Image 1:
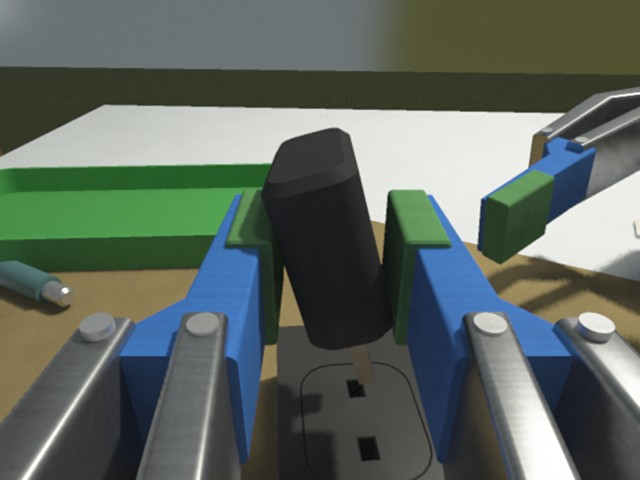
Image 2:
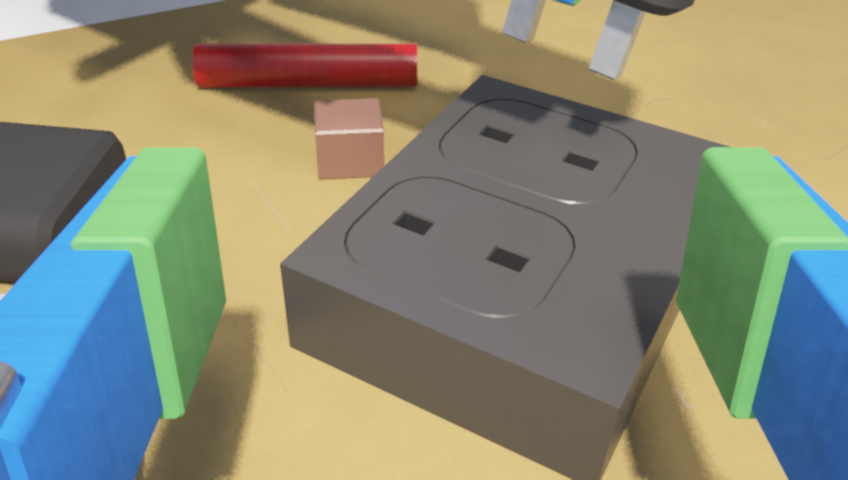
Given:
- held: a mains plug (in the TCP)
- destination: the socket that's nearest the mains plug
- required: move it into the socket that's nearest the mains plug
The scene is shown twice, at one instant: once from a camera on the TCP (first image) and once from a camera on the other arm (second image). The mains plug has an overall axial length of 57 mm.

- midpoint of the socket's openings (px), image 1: (361, 416)
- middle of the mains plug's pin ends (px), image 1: (363, 348)
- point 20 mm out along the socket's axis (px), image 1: (364, 366)
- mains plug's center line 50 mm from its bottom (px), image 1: (315, 178)
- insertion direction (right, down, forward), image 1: [0.00, 0.87, 0.49]
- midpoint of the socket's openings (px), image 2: (538, 146)
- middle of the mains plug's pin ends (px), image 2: (559, 55)
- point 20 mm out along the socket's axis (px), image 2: (548, 72)
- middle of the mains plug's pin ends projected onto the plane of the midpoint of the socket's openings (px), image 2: (546, 148)
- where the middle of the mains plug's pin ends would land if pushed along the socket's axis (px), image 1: (359, 410)

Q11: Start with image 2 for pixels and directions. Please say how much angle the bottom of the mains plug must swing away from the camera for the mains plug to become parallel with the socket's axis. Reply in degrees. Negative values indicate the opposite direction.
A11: 12

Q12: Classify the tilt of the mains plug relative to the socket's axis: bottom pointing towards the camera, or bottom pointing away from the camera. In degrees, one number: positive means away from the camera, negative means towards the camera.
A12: -12

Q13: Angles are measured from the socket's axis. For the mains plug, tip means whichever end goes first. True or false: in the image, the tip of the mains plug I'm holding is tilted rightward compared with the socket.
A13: False

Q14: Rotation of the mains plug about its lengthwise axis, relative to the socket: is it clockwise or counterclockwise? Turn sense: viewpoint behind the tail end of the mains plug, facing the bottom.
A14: clockwise

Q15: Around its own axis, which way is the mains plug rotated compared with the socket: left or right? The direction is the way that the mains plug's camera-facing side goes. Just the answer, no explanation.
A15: left

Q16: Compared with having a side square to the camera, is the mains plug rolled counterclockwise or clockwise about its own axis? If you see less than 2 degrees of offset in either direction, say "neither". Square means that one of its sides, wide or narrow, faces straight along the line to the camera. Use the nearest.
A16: clockwise

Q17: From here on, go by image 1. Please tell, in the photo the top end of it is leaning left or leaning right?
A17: left

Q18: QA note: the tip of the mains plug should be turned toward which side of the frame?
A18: Left
